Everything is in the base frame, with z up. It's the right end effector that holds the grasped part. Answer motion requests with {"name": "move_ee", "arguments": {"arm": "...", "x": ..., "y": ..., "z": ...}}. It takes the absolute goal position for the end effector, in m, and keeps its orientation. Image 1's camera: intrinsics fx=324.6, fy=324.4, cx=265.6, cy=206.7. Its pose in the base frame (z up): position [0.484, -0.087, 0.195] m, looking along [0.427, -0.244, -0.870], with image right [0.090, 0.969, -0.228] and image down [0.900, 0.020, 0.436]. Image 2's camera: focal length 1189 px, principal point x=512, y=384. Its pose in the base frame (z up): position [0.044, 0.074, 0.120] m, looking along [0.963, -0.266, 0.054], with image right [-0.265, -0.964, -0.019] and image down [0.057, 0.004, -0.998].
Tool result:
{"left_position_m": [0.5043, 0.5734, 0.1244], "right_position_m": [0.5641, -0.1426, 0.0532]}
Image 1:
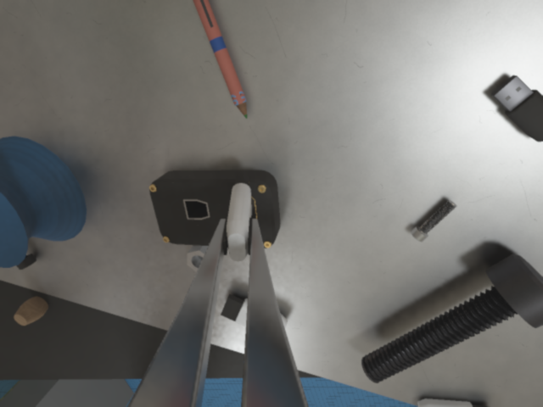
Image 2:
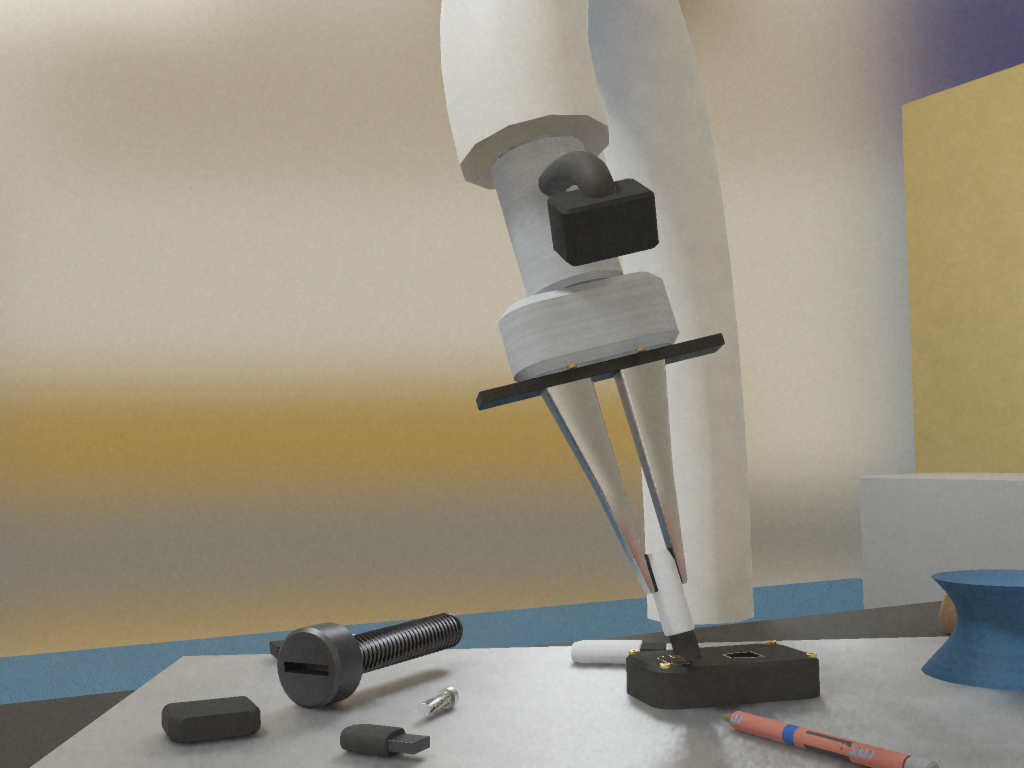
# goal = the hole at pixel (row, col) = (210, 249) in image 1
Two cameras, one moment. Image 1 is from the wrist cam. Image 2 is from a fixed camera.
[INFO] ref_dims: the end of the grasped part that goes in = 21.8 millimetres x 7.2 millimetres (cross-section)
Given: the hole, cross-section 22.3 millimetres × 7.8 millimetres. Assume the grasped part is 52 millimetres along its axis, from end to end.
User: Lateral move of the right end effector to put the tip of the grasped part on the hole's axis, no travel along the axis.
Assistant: {"name": "move_ee", "arguments": {"arm": "right", "x": 0.5811, "y": -0.1412, "z": 0.0532}}

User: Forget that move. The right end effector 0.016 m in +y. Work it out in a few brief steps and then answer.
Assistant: Now at [0.5641, -0.1426, 0.0532]
Move by [0.0000, 0.0160, 0.0000]
x: 0.5641 + 0.0000 = 0.5641
y: -0.1426 + 0.0160 = -0.1266
z: 0.0532 + 0.0000 = 0.0532
Answer: {"name": "move_ee", "arguments": {"arm": "right", "x": 0.5641, "y": -0.1266, "z": 0.0532}}
